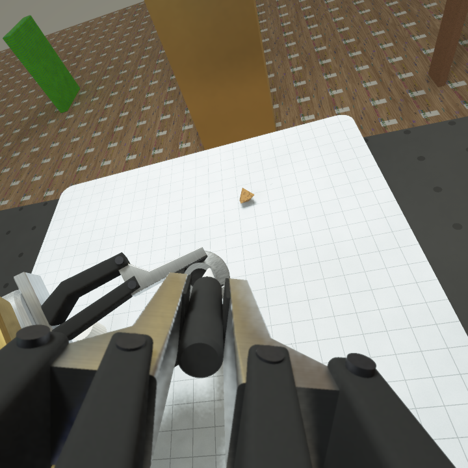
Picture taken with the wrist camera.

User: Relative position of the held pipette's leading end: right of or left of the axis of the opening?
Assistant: right
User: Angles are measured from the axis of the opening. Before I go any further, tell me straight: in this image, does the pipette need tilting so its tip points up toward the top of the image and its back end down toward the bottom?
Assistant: No
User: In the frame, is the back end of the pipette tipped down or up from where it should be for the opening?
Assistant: down
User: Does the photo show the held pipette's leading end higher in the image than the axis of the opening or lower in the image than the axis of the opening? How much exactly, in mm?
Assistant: higher, 3.5 mm
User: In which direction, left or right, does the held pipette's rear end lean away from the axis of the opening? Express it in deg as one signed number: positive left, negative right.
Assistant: 1
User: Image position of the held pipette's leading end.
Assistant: (209, 269)
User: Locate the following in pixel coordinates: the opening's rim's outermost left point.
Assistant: (189, 278)
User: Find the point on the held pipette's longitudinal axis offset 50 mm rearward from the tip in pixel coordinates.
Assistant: (202, 330)
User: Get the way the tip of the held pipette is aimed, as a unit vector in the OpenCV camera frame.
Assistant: [-0.02, -0.20, 0.98]
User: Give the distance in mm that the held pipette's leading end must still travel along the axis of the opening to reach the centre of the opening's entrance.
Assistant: Can't tell exactly when looking along the axis: about 35 to 53 mm. A look from the side would settle it.
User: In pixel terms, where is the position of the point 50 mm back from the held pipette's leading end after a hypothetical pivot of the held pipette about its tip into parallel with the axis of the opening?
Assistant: (207, 263)
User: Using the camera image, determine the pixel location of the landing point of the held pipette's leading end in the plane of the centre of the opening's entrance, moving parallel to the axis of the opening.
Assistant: (209, 272)
